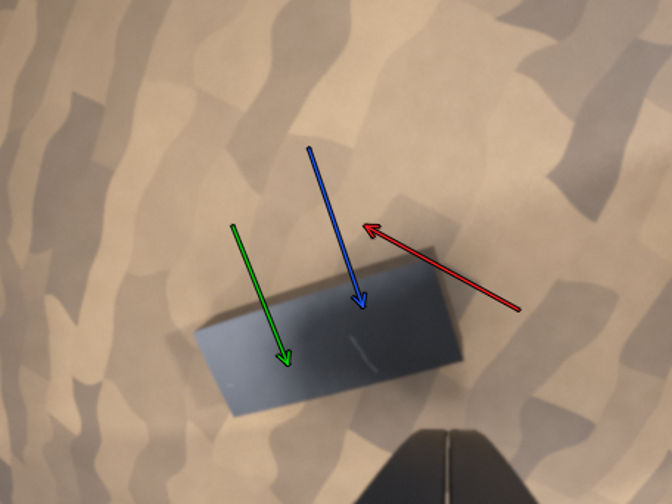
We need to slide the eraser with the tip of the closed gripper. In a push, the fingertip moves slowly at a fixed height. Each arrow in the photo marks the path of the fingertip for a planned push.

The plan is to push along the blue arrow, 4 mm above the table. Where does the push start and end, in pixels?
From (308, 148) to (362, 306)

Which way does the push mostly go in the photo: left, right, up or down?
down

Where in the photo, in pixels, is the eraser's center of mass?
(325, 336)

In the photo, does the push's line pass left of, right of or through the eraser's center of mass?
Right of it

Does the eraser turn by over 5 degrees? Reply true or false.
true
